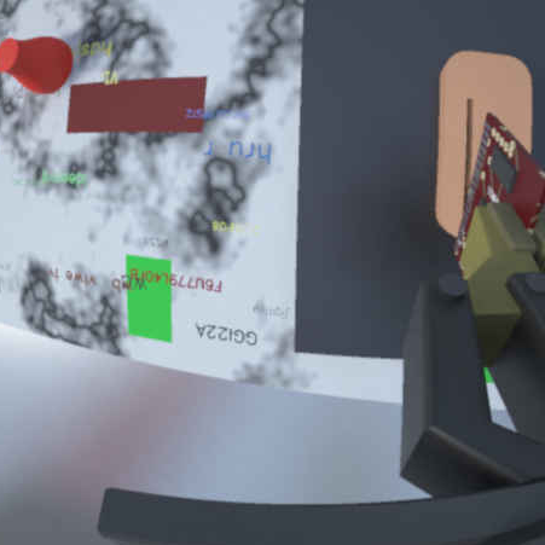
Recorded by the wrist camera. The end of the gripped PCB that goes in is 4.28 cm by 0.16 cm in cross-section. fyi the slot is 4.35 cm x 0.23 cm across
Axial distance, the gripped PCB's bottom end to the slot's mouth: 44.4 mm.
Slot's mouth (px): (468, 156)
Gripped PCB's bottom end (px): (472, 187)
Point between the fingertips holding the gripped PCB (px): (503, 235)
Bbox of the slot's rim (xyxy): [462, 98, 472, 215]
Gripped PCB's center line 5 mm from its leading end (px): (478, 197)
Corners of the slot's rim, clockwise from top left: (466, 98), (472, 98), (468, 215), (462, 214)
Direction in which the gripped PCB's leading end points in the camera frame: [-0.01, -0.65, 0.76]
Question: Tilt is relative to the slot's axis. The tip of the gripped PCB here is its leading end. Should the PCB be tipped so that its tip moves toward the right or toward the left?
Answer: Its tip should move toward the right.
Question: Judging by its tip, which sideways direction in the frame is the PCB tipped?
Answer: Left
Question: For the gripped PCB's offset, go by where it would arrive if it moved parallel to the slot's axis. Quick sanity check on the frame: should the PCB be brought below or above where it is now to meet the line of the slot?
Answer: Above
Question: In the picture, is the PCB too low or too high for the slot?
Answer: It's too low in the picture.
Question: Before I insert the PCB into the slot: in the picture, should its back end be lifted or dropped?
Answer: Lifted
